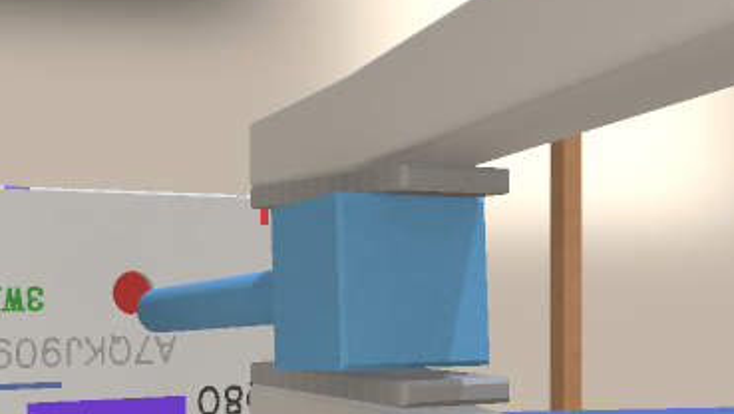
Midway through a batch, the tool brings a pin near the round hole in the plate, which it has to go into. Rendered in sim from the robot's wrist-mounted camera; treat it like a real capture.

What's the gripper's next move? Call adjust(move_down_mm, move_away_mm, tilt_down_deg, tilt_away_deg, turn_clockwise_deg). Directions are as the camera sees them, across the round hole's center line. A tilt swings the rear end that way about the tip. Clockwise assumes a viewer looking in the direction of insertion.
adjust(-2.4, 0.8, 3, 3, 0)
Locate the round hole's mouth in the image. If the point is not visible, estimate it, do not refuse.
(133, 292)
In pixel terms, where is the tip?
(157, 310)
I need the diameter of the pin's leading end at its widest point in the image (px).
44 px
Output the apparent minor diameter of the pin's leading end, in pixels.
42 px
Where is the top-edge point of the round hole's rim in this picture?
(134, 270)
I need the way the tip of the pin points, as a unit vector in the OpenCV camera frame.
[-0.45, 0.06, 0.89]
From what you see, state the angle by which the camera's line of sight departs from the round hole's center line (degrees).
21 deg
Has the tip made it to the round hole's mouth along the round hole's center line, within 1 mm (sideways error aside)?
No
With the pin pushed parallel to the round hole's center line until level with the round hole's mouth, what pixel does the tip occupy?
(127, 309)
